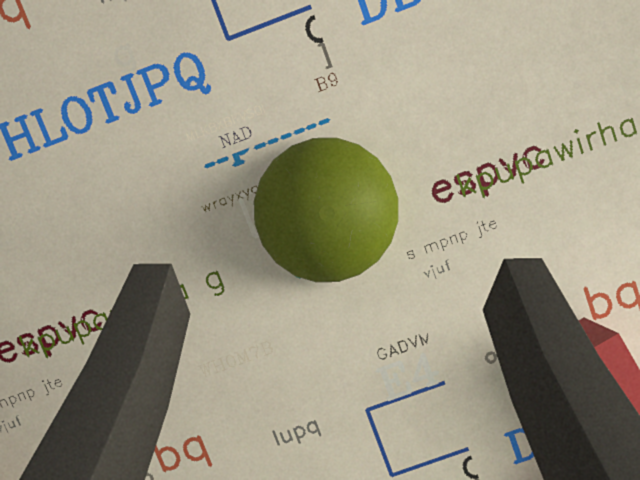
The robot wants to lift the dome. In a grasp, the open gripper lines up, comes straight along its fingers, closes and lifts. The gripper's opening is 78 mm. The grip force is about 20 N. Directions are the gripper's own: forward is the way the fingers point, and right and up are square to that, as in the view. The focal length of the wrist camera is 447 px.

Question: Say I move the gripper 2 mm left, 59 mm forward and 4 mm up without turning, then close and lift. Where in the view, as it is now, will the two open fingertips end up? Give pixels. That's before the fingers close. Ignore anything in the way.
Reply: (208, 144) and (440, 141)

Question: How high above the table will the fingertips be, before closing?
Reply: 37 mm

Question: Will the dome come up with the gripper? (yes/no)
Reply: no

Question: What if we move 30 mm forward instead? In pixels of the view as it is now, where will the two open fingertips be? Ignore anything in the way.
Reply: (203, 210) and (463, 206)

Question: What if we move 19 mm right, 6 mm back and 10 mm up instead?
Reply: (250, 282) and (595, 277)

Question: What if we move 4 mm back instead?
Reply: (178, 302) and (496, 297)

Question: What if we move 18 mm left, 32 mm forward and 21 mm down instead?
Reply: (163, 253) and (395, 250)

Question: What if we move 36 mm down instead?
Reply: (208, 362) and (461, 359)

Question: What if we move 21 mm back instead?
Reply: (162, 364) and (518, 359)

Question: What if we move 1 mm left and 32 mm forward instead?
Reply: (199, 205) and (457, 202)
